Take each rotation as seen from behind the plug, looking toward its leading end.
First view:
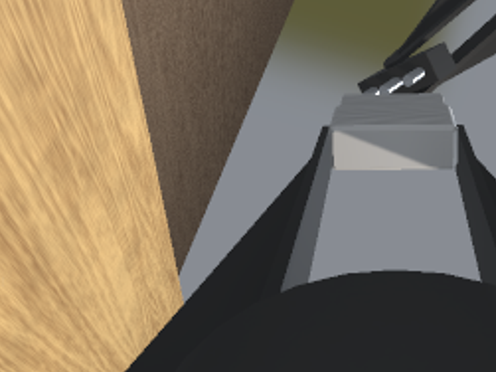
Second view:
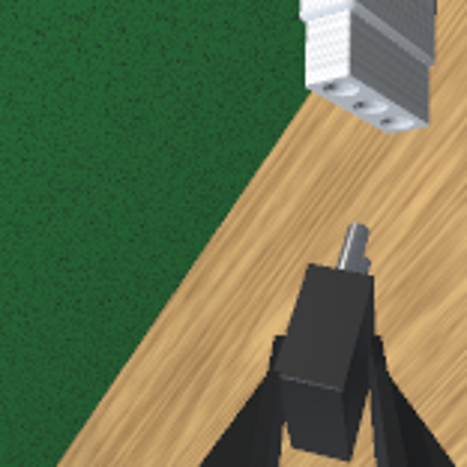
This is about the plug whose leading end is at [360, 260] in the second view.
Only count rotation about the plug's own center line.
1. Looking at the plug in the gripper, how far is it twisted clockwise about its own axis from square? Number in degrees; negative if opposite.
-4
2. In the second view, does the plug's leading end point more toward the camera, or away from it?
Away
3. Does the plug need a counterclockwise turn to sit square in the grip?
No
